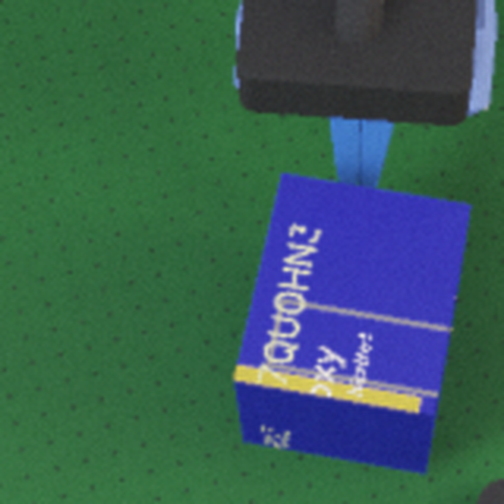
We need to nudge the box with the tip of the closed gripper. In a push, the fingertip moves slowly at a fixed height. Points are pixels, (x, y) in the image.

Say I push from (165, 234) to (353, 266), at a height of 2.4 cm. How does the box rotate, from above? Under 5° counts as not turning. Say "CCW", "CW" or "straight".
CW
